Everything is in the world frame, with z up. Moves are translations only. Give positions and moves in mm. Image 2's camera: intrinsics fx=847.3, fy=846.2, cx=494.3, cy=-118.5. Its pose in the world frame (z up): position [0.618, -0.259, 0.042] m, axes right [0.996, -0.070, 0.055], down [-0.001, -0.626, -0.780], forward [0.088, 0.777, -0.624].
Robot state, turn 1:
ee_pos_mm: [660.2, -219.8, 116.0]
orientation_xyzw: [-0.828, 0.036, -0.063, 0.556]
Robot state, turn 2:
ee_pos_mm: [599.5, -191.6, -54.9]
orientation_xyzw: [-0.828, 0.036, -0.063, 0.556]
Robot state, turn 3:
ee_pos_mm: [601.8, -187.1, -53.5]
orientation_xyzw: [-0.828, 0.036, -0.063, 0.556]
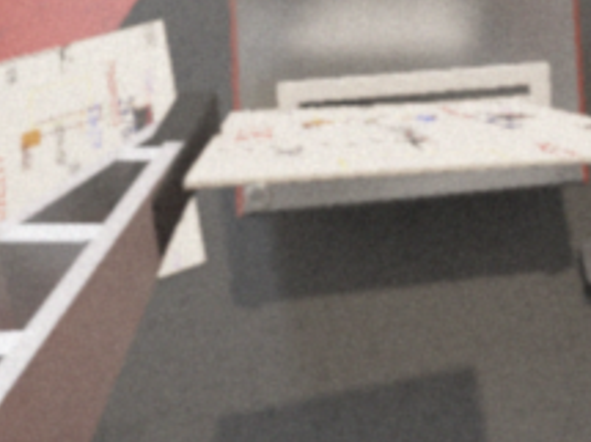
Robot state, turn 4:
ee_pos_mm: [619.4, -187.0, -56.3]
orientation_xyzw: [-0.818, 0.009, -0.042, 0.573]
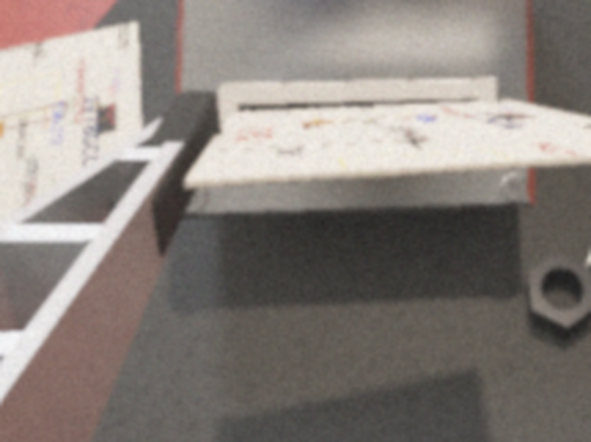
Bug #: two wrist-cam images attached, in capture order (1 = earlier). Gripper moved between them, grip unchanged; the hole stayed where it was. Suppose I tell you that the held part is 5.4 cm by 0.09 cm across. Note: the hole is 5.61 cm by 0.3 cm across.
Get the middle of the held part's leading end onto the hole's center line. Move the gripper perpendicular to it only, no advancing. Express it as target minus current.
[-5.7, -4.0, -4.1]

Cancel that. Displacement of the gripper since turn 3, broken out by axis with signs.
[17.6, 0.1, -2.8]
